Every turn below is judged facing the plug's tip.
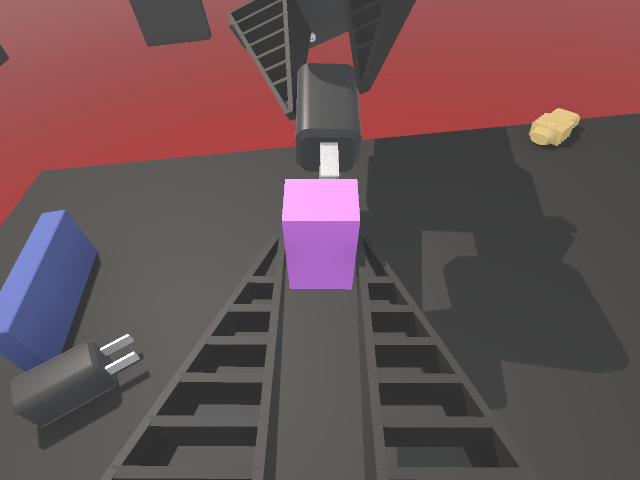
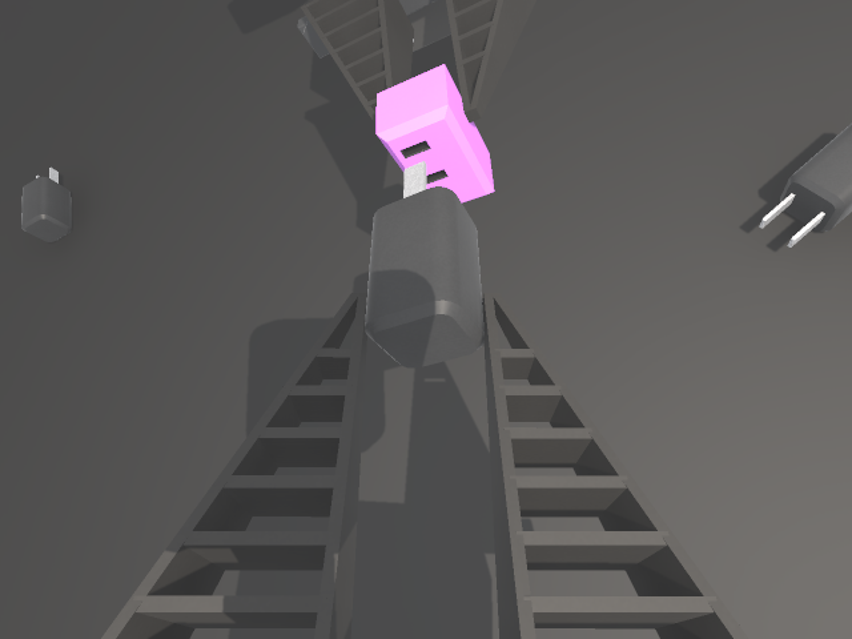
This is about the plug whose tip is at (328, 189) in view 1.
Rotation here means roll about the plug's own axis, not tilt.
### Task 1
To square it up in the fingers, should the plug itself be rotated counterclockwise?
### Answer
Yes
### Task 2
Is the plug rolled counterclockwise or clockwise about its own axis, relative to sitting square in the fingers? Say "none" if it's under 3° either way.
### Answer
Clockwise
